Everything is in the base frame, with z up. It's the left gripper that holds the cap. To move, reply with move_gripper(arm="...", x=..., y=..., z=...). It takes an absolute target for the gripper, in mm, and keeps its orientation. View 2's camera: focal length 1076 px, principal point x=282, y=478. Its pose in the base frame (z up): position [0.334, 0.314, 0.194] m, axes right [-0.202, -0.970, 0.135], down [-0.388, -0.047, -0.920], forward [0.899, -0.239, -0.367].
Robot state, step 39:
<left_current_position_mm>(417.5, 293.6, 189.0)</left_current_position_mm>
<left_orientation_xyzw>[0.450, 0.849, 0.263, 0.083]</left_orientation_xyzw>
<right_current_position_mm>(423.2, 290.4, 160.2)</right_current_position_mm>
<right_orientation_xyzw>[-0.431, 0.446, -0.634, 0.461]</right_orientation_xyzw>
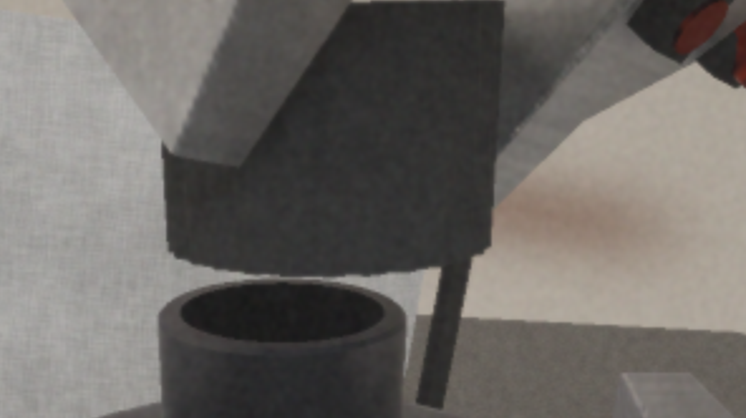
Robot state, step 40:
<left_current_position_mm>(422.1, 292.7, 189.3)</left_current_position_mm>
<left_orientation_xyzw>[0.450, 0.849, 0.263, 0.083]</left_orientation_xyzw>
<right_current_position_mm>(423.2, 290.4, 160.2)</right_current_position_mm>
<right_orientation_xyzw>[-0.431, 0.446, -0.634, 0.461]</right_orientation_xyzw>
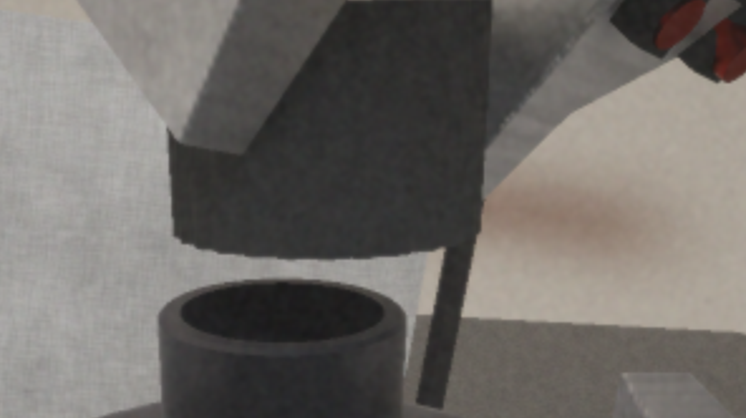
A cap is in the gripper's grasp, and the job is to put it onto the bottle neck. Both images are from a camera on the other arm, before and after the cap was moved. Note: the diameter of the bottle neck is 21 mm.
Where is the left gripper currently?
(422.1, 292.7, 189.3)
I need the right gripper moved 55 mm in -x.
move_gripper(arm="right", x=368.2, y=290.4, z=160.2)
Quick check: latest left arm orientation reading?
[0.450, 0.849, 0.263, 0.083]
